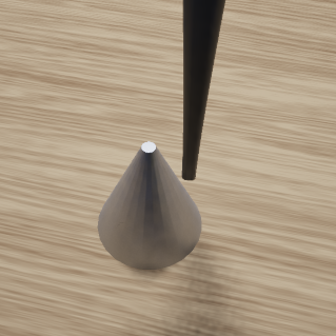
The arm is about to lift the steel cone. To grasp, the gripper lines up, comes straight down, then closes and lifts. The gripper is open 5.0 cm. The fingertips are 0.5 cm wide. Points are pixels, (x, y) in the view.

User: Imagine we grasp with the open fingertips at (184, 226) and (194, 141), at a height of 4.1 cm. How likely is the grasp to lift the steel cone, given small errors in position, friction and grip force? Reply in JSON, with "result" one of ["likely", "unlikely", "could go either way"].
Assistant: {"result": "unlikely"}
